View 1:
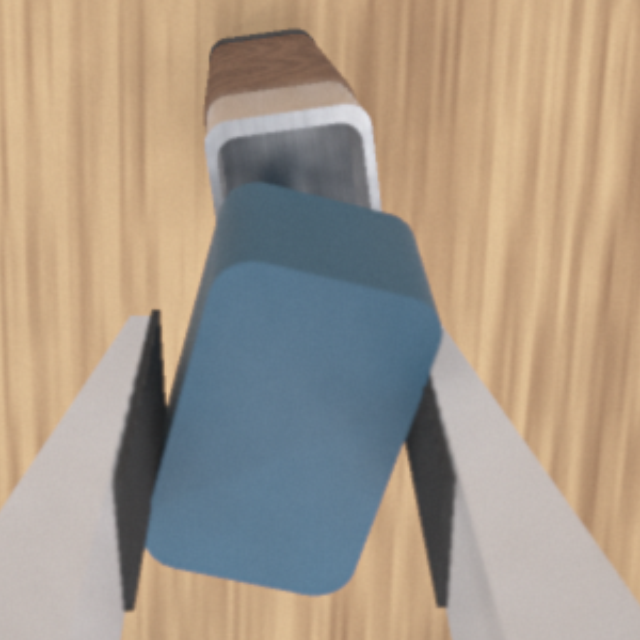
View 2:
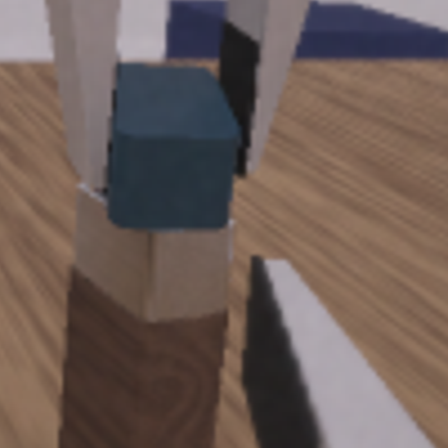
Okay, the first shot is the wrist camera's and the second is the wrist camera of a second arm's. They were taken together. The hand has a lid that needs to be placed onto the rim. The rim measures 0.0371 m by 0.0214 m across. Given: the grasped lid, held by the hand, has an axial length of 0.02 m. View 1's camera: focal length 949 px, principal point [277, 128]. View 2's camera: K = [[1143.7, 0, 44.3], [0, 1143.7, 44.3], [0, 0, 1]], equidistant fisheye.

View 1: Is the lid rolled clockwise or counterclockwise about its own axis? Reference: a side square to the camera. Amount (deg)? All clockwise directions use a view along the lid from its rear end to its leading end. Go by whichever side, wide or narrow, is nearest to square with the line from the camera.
clockwise, 16°
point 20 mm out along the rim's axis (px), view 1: [318, 310]
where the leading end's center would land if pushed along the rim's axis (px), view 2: [156, 217]
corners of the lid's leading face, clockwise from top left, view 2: [95, 145], [201, 148], [232, 232], [109, 229]
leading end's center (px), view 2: [159, 185]
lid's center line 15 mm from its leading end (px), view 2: [165, 119]
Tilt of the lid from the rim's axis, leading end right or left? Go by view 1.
right
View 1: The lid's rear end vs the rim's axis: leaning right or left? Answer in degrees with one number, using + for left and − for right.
4
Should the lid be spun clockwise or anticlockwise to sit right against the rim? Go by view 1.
anticlockwise
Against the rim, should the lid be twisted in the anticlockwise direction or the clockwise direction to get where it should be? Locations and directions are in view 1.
anticlockwise
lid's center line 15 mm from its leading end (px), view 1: [285, 413]
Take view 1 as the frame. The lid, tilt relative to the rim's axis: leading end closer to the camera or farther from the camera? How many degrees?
closer, 8°
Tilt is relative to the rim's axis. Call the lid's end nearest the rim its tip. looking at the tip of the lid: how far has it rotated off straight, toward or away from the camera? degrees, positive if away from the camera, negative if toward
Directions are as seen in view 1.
-8°
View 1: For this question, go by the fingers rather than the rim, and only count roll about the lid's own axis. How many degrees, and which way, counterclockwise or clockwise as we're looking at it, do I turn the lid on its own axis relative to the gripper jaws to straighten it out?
16 degrees counterclockwise
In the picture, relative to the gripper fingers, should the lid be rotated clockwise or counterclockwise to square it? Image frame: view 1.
It should be rotated counterclockwise.
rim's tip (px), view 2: [153, 203]
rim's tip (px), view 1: [303, 251]
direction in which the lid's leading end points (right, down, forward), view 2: [-0.05, 0.94, 0.33]
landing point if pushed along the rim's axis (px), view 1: [281, 316]
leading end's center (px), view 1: [284, 337]
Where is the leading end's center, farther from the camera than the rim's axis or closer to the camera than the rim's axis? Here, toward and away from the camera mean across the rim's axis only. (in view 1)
farther
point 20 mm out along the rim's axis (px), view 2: [161, 114]
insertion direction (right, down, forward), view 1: [-0.05, -0.20, 0.98]
